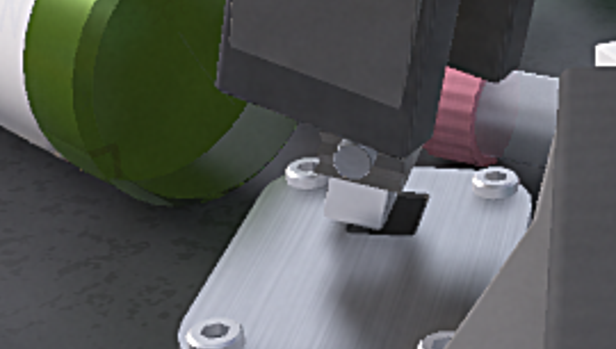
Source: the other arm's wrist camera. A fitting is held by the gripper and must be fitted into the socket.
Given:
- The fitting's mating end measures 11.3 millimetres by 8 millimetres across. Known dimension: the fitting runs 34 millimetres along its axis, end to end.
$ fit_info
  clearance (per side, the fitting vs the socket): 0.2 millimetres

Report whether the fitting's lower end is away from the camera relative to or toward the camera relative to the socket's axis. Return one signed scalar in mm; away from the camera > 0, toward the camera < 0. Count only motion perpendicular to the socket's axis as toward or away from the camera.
0.7
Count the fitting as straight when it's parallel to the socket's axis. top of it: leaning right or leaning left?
right
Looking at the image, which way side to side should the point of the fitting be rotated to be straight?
Right
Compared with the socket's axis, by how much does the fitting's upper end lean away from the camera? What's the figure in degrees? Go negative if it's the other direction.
-3
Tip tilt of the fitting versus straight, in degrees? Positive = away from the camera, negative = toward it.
+3°
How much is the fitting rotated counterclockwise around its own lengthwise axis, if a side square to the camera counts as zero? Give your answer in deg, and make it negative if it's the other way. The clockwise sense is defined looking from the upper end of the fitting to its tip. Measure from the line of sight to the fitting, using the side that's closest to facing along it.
-8
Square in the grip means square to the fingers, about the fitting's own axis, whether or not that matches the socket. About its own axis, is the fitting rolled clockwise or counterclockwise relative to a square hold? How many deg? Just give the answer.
counterclockwise, 15°
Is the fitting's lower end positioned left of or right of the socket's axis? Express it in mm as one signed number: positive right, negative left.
-3.6
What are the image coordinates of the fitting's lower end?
(361, 205)
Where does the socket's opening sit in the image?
(388, 212)
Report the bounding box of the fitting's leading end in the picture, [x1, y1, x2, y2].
[324, 180, 396, 230]
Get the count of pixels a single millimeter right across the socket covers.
7.5
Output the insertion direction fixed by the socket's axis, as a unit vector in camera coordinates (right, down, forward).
[-0.01, 0.91, 0.42]
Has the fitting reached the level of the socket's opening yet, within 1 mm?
yes
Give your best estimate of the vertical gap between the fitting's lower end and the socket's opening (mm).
0.9 mm
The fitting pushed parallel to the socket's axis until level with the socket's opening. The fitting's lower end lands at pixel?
(361, 211)
